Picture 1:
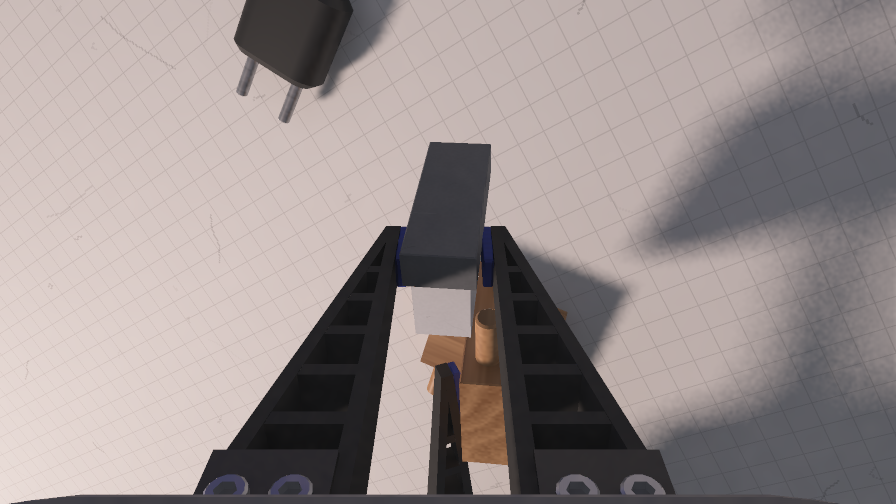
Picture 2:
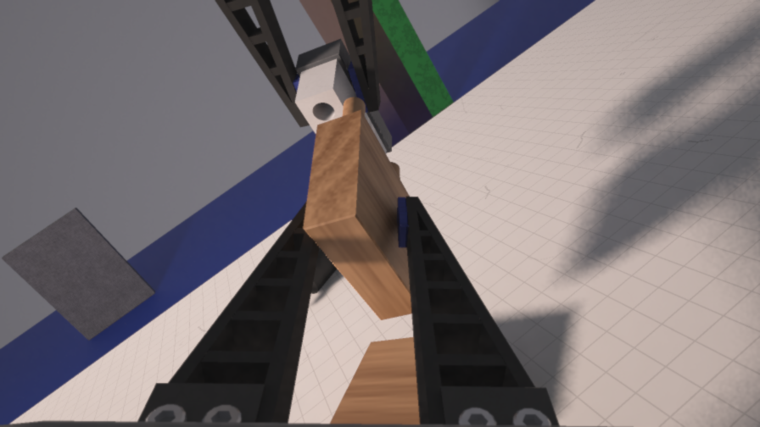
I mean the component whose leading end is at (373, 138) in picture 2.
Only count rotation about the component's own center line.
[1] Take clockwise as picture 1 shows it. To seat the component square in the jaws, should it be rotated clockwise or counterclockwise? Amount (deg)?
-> counterclockwise, 24 degrees
